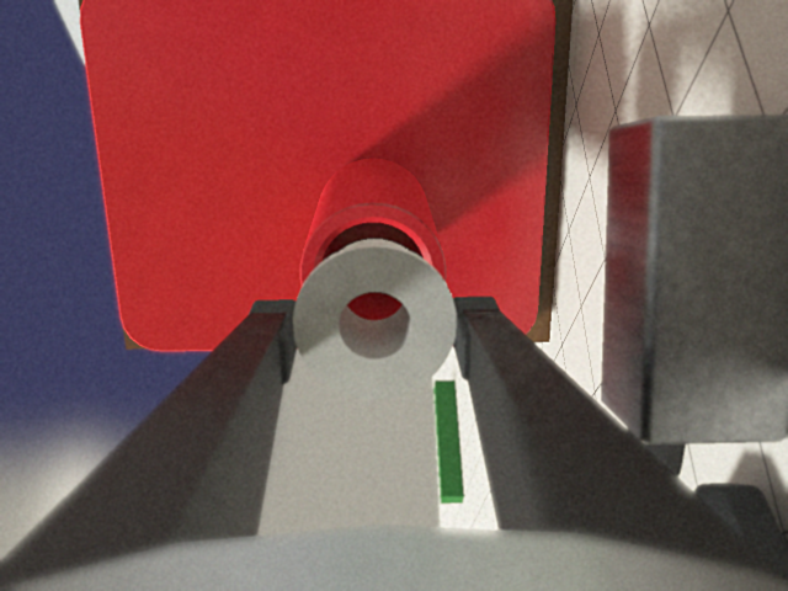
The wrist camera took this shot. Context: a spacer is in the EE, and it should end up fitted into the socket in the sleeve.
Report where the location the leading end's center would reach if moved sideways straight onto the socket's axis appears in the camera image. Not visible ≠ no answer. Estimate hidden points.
[373, 289]
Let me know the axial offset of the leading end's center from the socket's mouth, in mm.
8.9
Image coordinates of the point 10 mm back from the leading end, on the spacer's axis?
[374, 308]
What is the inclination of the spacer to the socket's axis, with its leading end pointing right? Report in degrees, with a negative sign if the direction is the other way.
0
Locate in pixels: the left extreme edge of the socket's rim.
[319, 275]
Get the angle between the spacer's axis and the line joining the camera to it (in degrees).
19
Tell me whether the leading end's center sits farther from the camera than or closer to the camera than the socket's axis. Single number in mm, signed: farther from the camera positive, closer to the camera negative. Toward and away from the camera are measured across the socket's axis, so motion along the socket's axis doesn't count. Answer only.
0.3
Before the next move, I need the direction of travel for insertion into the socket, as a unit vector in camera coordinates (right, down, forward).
[-0.03, -0.33, 0.94]
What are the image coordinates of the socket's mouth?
[373, 275]
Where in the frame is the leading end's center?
[374, 290]
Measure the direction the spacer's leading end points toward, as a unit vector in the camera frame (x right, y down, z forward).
[-0.03, -0.33, 0.94]
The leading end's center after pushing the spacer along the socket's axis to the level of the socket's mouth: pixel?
[374, 276]
